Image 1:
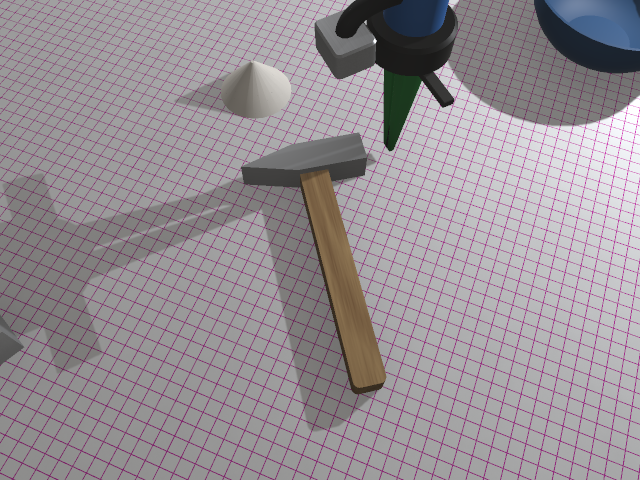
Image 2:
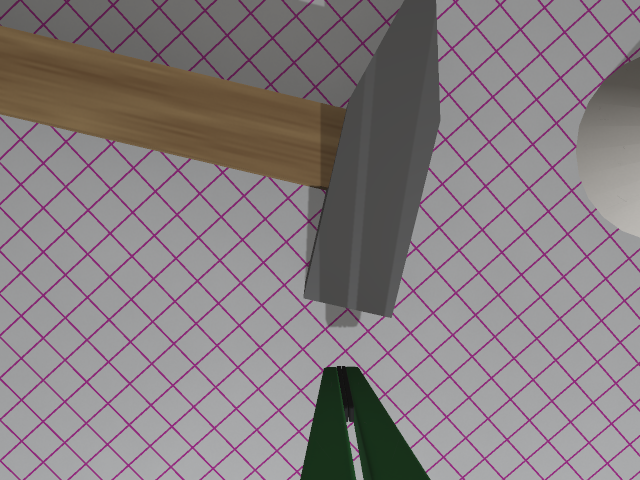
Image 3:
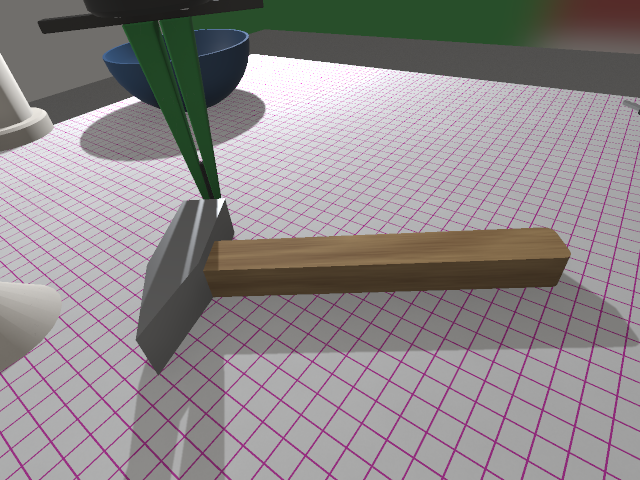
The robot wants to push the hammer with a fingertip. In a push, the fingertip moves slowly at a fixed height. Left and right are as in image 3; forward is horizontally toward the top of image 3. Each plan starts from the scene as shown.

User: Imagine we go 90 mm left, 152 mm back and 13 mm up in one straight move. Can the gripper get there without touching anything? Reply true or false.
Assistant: false

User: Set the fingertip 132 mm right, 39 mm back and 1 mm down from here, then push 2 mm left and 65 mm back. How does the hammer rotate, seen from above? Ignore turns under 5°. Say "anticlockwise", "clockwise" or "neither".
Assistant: clockwise

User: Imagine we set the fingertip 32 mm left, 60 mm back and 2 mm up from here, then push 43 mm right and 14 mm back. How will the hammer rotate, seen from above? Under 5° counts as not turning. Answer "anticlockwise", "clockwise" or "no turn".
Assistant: no turn

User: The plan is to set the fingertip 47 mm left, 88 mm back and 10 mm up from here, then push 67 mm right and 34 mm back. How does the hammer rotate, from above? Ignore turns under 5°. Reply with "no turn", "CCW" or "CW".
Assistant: CCW

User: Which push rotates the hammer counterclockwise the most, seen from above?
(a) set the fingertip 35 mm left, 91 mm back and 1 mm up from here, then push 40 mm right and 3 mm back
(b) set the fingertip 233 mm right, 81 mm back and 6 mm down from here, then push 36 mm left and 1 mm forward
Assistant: (a)

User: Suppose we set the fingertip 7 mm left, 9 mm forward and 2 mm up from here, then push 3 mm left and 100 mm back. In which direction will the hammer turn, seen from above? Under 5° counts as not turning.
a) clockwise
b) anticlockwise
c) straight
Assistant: b
